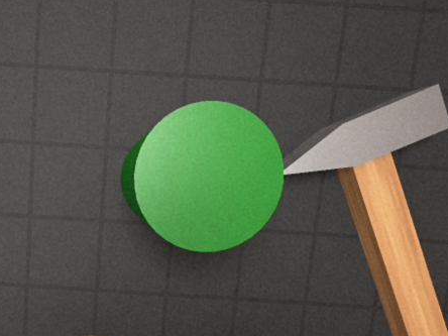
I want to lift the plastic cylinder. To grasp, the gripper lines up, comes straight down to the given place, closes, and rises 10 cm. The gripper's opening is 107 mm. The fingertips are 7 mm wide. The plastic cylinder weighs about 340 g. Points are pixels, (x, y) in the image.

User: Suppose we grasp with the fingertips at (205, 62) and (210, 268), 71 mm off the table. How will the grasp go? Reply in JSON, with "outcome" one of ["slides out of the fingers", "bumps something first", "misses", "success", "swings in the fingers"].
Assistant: {"outcome": "success"}
